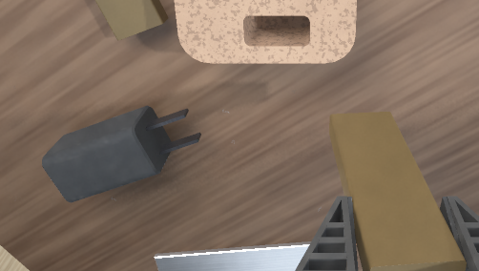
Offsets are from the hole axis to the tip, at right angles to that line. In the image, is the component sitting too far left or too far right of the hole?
Right
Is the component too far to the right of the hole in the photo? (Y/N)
Y
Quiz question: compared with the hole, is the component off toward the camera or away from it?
Away from it
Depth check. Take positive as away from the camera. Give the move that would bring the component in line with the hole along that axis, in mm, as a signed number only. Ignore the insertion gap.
-26.6
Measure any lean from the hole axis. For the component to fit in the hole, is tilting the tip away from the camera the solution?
Yes
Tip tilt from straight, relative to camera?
2° toward the camera.
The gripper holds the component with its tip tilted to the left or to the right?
The tip is tilted to the left.
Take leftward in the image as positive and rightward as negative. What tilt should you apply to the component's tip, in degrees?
-5°
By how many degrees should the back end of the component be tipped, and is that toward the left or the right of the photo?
5°, toward the left.
